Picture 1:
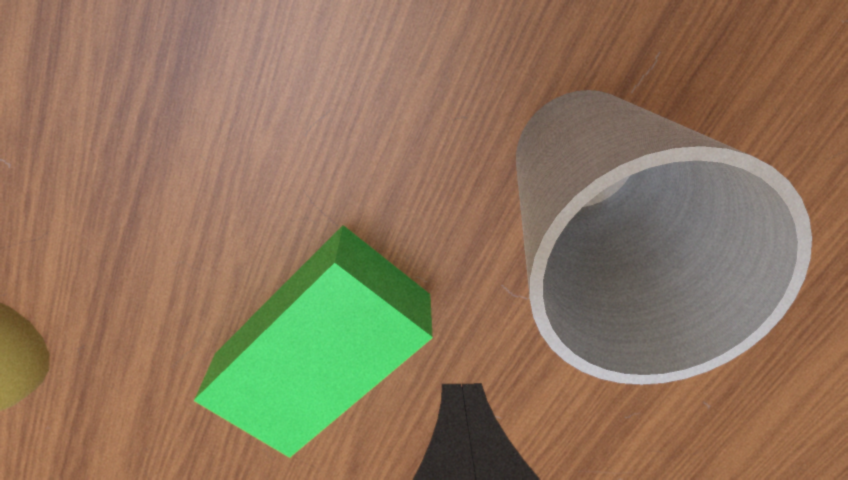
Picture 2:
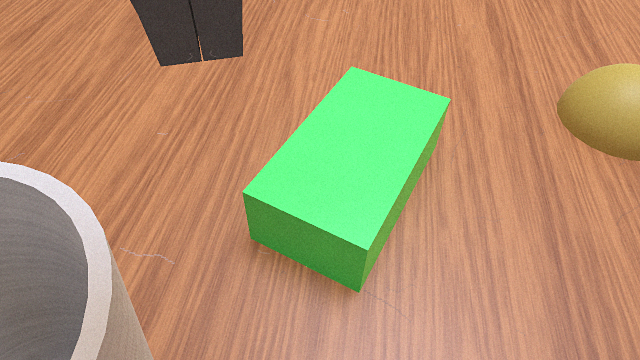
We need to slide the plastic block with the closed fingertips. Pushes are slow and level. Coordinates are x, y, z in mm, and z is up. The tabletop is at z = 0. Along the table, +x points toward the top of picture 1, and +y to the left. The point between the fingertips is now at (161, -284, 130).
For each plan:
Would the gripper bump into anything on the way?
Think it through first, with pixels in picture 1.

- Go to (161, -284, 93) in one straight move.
Path of the gripper's tip: (460, 398) to (450, 302)
Height above the table: 130 mm to 93 mm
Nothing is in the way.
Answer: No
